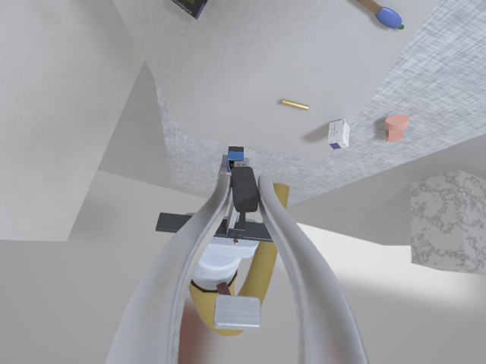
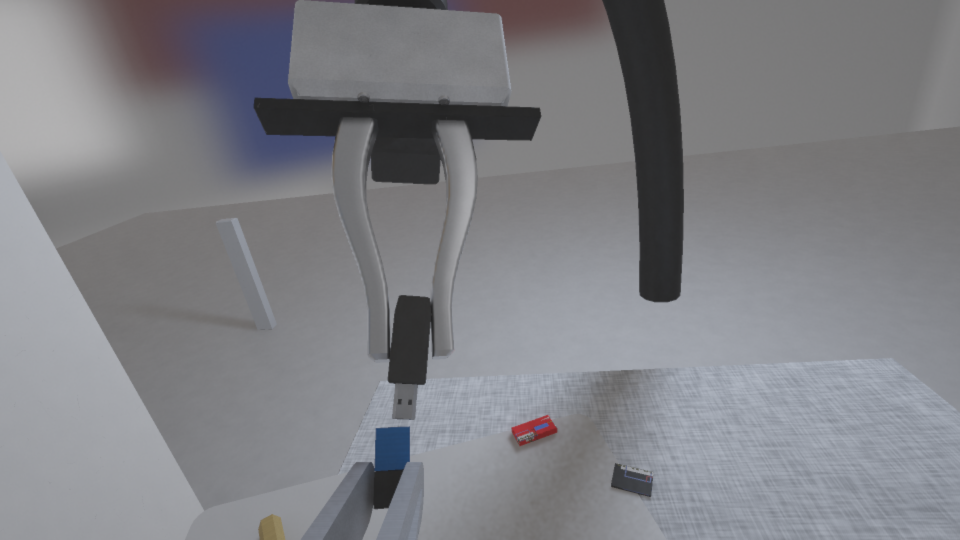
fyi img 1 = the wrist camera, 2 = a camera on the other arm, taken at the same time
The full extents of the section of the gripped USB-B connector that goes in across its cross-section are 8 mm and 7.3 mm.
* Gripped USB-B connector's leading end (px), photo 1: (240, 165)
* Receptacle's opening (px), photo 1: (235, 165)
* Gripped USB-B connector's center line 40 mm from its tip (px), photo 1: (246, 201)
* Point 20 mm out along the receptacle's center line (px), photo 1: (234, 179)
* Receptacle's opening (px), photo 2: (393, 427)
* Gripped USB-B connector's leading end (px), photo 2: (403, 419)
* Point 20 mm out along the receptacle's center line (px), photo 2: (394, 368)
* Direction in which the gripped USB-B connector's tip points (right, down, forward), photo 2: [-0.04, 0.95, -0.30]
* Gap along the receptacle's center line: 0.25 cm
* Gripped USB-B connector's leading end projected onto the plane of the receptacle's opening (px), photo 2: (403, 426)
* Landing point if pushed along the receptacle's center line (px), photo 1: (240, 164)
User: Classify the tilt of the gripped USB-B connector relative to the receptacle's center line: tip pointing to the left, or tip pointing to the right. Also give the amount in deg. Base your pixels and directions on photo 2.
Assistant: Left, 5°
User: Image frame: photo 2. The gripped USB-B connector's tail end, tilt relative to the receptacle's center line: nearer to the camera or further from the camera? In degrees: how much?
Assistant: Nearer, 3°
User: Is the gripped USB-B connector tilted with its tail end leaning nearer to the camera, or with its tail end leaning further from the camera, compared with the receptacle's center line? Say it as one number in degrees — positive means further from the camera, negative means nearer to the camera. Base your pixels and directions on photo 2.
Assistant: -3
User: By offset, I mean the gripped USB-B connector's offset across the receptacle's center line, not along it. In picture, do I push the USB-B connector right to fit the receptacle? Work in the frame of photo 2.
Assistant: No
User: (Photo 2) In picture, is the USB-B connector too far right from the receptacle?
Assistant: Yes
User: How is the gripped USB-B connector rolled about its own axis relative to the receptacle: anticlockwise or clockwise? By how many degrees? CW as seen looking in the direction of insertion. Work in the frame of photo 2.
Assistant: 0°
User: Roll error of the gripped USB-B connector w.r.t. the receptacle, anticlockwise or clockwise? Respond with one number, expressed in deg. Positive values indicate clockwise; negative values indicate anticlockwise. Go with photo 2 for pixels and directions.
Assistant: 0
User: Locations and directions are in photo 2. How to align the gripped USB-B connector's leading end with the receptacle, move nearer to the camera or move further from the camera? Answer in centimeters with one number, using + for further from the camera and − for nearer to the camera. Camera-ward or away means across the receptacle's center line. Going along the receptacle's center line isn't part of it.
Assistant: -0.11
